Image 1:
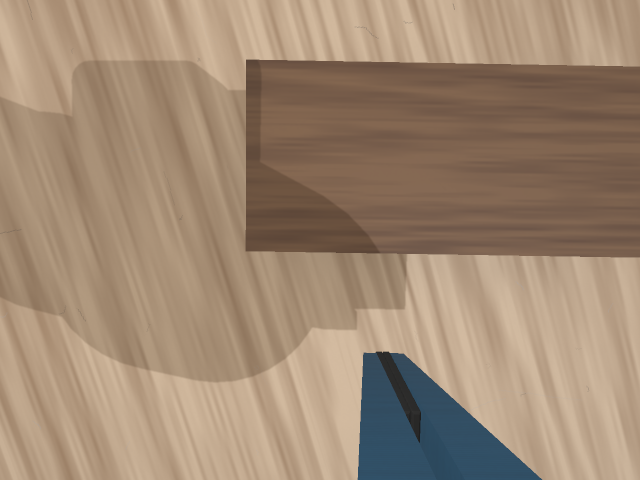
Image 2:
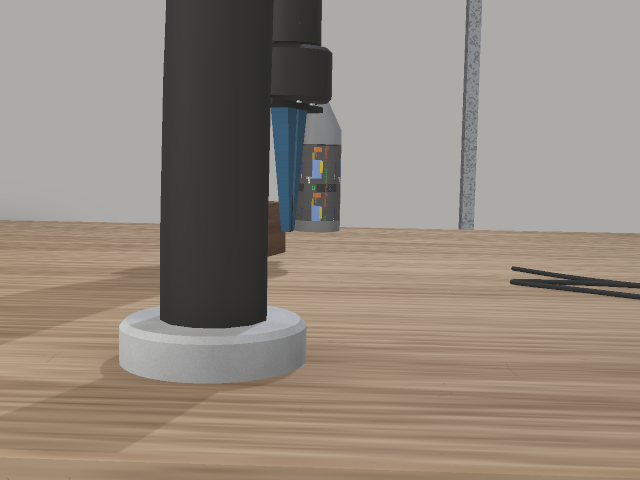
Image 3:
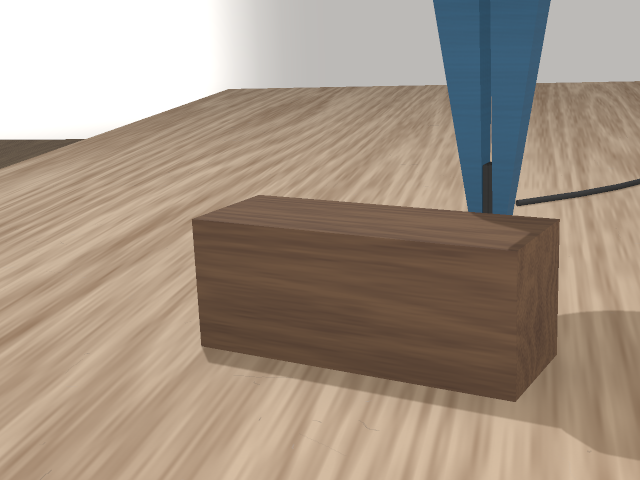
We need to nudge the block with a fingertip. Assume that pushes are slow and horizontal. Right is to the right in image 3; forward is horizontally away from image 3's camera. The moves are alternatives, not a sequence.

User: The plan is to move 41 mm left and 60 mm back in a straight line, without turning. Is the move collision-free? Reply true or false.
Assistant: false

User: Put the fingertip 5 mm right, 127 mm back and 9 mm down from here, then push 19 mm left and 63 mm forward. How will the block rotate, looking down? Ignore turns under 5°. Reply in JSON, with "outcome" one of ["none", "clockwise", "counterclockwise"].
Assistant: {"outcome": "counterclockwise"}

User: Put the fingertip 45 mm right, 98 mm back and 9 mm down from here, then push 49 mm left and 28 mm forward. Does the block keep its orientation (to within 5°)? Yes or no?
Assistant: Yes

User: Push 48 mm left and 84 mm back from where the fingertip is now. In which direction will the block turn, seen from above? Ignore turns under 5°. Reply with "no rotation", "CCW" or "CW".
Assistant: CW

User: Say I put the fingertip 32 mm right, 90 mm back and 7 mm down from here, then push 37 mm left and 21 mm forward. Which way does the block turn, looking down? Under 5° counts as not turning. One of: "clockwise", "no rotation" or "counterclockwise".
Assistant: no rotation

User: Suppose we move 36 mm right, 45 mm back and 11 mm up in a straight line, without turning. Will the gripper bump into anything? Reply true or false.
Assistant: false

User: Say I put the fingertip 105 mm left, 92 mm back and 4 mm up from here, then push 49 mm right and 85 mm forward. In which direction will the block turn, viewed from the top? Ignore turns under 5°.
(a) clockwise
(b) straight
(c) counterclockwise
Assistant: a

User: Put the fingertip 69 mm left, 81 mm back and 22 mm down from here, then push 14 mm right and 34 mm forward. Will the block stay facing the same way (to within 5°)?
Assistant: Yes.

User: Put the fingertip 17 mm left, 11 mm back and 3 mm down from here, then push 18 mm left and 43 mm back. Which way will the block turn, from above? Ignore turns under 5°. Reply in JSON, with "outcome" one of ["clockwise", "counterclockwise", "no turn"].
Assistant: {"outcome": "clockwise"}

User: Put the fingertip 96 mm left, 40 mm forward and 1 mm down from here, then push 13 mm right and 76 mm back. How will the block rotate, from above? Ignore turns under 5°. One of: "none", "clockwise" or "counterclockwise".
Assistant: counterclockwise

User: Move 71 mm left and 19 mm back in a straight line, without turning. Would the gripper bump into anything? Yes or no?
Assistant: Yes

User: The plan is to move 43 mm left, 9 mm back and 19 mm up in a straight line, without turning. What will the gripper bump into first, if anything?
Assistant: Nothing

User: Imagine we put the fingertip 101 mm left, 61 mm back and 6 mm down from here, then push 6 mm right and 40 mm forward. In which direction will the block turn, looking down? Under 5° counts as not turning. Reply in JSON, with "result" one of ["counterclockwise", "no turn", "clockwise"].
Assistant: {"result": "clockwise"}

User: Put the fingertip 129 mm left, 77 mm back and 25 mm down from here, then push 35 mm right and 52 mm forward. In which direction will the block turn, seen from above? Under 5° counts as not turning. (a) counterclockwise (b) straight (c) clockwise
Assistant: c

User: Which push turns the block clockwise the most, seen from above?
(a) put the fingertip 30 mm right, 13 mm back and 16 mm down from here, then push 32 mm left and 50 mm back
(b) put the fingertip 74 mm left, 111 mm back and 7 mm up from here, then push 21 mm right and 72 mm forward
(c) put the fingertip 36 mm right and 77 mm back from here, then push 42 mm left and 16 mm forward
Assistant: (a)

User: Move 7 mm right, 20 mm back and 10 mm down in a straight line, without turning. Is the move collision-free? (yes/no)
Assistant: yes
